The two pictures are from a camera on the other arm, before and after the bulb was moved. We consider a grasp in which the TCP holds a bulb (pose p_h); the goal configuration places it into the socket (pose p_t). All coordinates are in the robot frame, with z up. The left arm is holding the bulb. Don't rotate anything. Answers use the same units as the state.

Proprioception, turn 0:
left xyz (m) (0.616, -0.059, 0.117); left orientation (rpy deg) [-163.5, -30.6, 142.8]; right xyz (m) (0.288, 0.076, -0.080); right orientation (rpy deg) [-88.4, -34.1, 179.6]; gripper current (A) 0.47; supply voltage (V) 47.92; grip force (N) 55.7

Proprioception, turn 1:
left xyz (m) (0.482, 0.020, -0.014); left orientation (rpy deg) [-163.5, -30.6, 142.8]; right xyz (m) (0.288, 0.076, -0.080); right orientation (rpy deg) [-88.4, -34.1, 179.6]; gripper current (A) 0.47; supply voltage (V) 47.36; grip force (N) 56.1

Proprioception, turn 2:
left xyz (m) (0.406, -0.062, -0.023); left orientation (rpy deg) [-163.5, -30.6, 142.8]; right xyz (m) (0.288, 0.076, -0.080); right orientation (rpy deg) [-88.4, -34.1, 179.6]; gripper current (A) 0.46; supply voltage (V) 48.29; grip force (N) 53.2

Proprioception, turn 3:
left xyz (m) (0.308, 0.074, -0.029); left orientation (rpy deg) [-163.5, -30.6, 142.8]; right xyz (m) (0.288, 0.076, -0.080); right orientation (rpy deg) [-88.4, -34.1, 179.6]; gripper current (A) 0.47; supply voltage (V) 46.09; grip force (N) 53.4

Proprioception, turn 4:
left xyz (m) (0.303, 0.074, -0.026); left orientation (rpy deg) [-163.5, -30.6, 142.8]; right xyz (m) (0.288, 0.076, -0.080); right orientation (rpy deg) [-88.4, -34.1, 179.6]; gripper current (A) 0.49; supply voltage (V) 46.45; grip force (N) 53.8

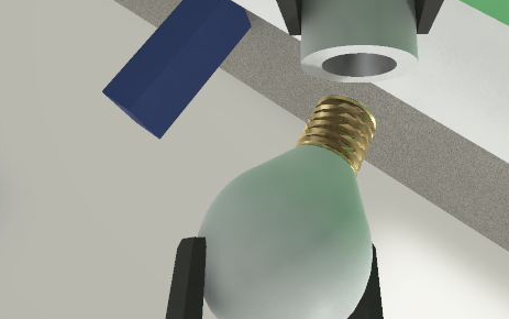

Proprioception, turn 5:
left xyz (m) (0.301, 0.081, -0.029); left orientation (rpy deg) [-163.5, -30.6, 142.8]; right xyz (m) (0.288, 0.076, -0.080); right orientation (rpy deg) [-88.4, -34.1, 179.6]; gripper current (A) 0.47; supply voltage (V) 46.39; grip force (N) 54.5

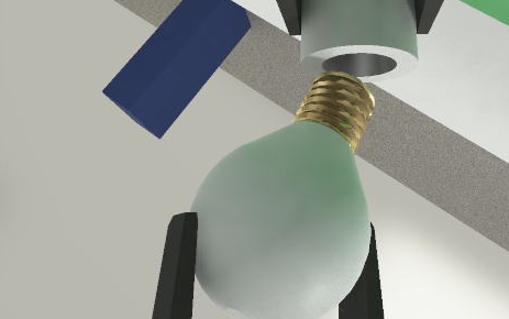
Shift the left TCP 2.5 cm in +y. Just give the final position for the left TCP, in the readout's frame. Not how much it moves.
(0.301, 0.106, -0.029)
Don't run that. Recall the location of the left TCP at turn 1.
(0.482, 0.020, -0.014)
